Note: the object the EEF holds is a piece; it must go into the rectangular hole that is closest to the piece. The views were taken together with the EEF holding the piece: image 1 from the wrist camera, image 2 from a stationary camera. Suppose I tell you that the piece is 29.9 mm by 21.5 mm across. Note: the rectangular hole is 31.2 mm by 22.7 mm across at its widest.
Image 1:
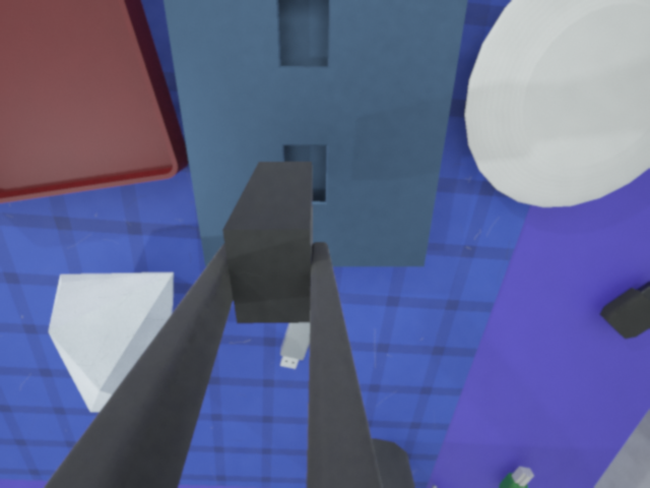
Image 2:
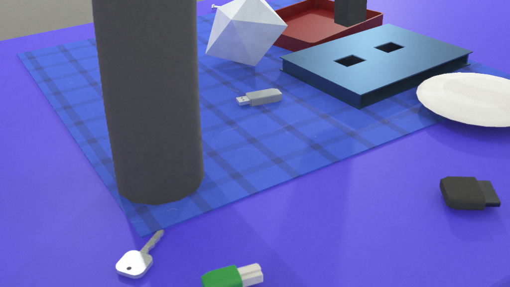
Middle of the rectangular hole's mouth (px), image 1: (305, 175)
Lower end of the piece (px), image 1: (287, 196)
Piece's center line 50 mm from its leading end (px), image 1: (275, 256)
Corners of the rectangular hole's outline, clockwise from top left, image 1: (283, 145), (326, 146), (325, 202), (285, 202)
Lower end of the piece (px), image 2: (350, 21)
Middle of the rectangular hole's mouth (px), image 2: (349, 60)
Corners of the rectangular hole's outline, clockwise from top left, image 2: (333, 60), (352, 54), (366, 60), (347, 66)
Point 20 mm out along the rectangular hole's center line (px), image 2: (351, 44)
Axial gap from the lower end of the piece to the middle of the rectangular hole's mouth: 44.9 mm
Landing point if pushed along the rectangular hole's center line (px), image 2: (347, 58)
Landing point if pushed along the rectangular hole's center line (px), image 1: (293, 170)

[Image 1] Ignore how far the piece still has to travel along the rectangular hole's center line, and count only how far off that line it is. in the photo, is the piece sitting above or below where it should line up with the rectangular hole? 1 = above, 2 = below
1

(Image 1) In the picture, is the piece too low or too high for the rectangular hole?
It's too high in the picture.

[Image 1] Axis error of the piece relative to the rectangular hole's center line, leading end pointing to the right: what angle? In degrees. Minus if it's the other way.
0

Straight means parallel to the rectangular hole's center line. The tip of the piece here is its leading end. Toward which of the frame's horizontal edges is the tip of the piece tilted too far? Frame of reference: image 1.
Toward the top edge

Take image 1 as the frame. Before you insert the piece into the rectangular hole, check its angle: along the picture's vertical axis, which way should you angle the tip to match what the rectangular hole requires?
Down

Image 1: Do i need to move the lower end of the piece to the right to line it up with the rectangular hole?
Yes

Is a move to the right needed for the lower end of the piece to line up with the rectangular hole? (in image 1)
Yes

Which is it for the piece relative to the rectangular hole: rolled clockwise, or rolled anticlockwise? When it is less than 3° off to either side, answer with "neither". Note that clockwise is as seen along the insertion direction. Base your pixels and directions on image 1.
neither

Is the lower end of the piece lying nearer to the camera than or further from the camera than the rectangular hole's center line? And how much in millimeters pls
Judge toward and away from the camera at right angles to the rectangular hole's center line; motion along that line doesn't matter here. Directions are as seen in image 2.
Further, 6.5 mm

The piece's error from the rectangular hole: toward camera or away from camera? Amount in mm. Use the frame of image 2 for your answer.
Away from camera, 6.5 mm.
